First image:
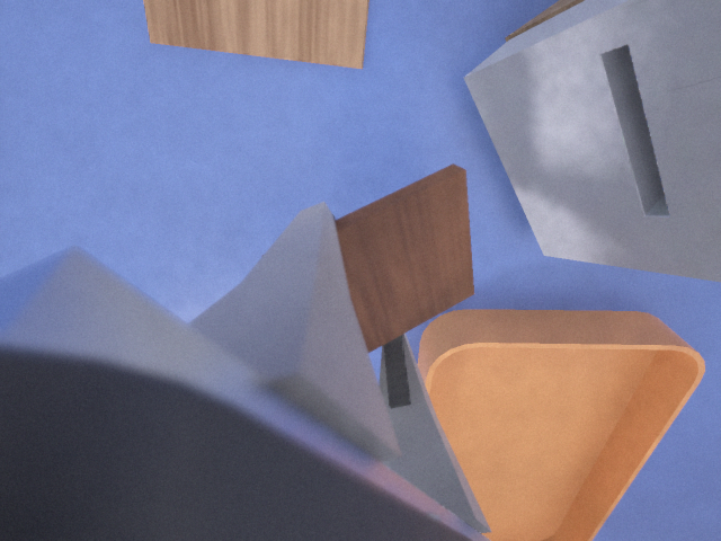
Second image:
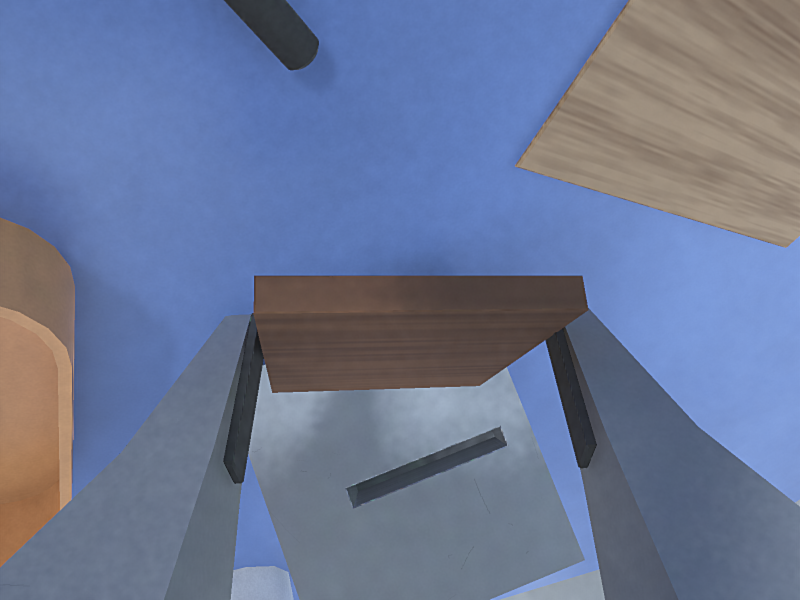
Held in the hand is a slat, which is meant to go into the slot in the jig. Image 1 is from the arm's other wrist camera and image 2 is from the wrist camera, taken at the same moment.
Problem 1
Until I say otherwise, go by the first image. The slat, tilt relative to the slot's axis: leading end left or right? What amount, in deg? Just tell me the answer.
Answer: Right, 16°

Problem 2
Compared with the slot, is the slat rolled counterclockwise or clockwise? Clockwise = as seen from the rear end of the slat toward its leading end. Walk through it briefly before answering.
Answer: Across its leading end, its midline runs from (460, 166) to (469, 289)
Matched to the slot, that would run from (443, 162) to (484, 299)
So it's rolled about 19° clockwise
Answer: Clockwise

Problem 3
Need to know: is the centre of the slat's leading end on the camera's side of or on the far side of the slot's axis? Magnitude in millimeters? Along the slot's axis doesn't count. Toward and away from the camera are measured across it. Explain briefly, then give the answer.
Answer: Leading end at (465, 236), slot at (637, 142)
Gap along the axis ≈ 34.7 mm
Pushed straight in, it lands at (540, 163)
Its miss has a component of 73.8 px away from the camera
Scale that way ≈ 3.27 px/mm
Offset = 73.8 / 3.27 = 22.6 mm
Answer: Far side, 22.6 mm
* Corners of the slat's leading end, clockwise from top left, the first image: (453, 163), (466, 169), (475, 294), (465, 285)
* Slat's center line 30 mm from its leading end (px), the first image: (372, 285)
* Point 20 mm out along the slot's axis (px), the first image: (587, 195)
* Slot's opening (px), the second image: (427, 466)
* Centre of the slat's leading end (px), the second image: (378, 377)
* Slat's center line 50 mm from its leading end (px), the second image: (425, 296)
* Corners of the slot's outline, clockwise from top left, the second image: (346, 488), (500, 426), (507, 445), (353, 507)
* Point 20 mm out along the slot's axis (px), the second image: (431, 481)
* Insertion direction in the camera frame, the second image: [-0.01, 0.12, 0.99]
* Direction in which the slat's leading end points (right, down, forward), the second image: [-0.16, 0.33, 0.93]
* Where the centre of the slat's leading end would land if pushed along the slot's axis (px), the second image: (382, 375)
